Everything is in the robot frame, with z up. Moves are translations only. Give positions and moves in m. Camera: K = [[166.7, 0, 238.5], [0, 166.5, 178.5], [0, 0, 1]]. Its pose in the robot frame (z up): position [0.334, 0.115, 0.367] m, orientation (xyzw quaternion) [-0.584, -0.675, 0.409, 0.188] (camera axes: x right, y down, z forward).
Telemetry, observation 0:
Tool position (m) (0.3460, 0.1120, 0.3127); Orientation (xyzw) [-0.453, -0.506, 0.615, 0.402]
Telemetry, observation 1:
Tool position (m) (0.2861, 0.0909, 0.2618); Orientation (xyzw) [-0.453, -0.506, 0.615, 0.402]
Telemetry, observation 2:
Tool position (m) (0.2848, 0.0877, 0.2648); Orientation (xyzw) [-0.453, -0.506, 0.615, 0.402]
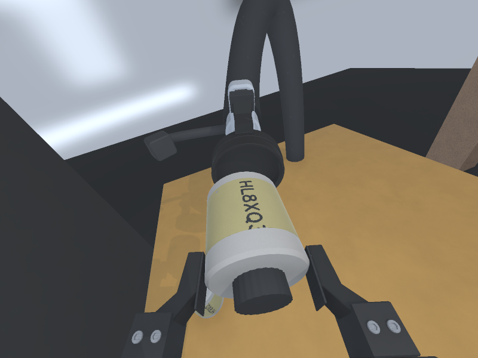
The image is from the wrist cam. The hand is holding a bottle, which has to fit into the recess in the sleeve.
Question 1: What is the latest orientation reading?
[-0.453, -0.506, 0.615, 0.402]
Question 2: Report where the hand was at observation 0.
(0.3460, 0.1120, 0.3127)
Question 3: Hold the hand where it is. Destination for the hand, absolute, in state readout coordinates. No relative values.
(0.2848, 0.0877, 0.2648)
